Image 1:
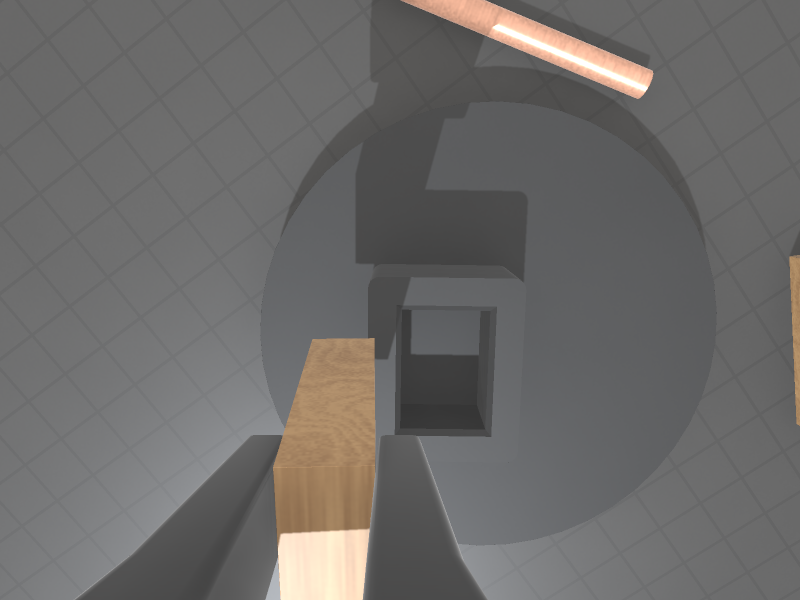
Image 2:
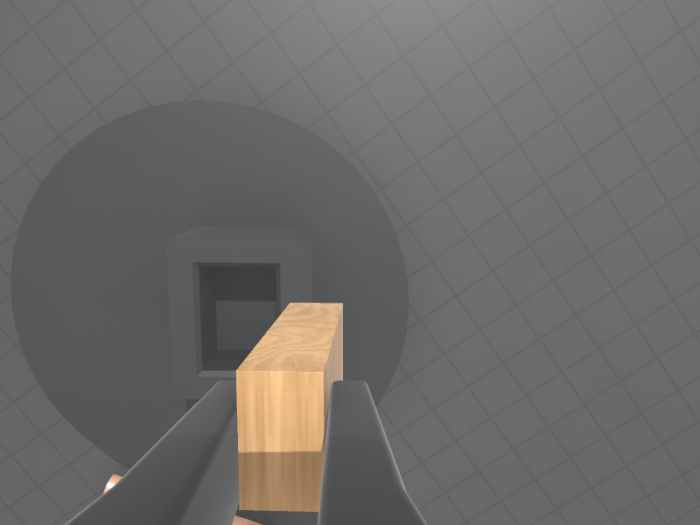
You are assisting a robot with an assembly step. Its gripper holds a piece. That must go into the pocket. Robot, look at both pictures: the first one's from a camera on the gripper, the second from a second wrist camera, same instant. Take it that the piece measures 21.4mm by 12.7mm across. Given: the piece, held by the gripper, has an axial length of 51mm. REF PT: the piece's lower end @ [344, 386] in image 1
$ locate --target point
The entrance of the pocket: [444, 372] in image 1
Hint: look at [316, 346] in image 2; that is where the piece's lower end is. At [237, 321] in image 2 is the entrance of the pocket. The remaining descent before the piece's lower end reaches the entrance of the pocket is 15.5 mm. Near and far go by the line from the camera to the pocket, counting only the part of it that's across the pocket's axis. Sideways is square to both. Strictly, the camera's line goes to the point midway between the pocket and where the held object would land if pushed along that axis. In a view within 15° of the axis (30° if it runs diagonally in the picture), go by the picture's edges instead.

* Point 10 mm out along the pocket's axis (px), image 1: [448, 386]
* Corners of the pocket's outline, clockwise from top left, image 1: [401, 310], [491, 312], [486, 431], [400, 430]
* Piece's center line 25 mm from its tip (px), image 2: [303, 381]
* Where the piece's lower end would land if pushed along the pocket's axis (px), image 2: [320, 327]
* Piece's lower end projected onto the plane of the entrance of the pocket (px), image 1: [350, 365]
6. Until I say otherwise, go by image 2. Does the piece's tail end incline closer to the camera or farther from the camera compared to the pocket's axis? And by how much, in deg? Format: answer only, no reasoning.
3° closer
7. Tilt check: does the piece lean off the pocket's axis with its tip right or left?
Right
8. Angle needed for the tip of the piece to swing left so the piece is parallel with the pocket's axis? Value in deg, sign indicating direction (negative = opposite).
4
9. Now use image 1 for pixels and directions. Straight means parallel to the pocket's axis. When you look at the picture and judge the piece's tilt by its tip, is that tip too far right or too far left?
The tip is too far left.
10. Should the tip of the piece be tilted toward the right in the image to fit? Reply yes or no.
yes
